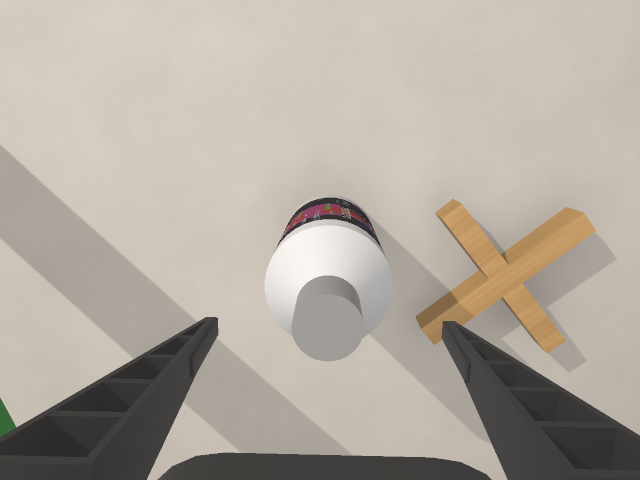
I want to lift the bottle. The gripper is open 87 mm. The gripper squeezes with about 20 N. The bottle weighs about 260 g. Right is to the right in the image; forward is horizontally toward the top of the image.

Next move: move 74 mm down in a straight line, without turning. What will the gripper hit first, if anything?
Nothing
